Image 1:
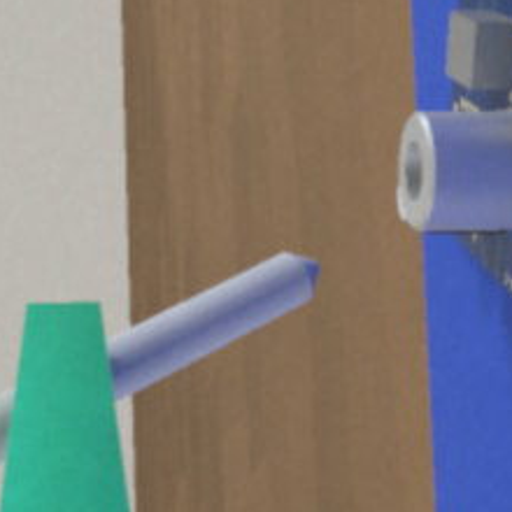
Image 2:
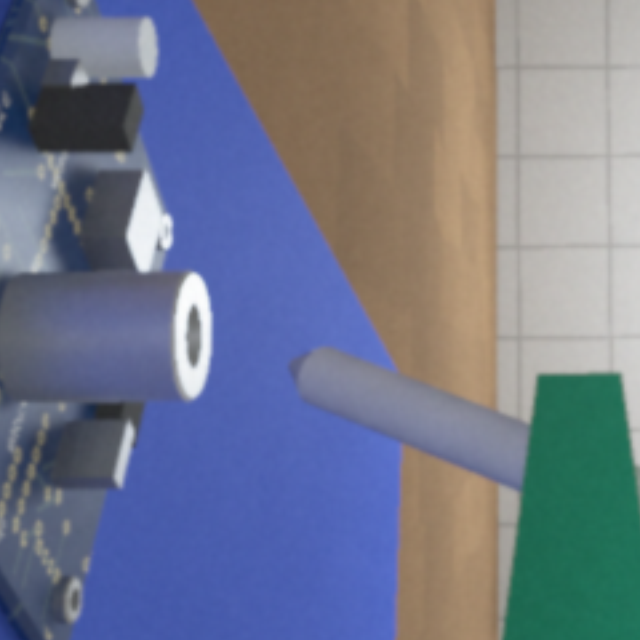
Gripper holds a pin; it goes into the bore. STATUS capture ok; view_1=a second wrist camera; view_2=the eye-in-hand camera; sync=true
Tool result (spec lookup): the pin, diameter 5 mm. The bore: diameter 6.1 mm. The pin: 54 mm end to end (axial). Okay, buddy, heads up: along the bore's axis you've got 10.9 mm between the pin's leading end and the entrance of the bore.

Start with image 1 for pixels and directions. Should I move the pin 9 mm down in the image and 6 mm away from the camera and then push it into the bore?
Not yet. That move goes the wrong way. Tilt the pin's tail end 21° up in the image and 28° away from the camera, pivoting on its leading end. Shift the pin 9 mm up in the image and 6 mm away from the camera. Then push it straight in.
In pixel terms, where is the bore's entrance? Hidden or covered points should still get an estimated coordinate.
[413, 171]
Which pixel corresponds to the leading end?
[316, 265]
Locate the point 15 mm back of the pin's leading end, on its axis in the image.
[192, 329]
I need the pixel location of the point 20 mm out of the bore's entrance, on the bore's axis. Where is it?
[211, 173]
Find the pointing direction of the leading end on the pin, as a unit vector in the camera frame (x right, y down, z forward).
[0.82, -0.35, 0.46]
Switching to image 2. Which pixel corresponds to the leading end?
[292, 364]
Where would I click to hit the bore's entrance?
[193, 335]
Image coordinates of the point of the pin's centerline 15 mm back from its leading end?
[434, 421]
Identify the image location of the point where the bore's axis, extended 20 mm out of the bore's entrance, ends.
[417, 333]
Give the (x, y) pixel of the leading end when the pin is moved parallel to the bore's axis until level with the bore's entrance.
[159, 365]
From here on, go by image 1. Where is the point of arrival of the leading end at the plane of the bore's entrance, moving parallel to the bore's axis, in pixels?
[433, 264]
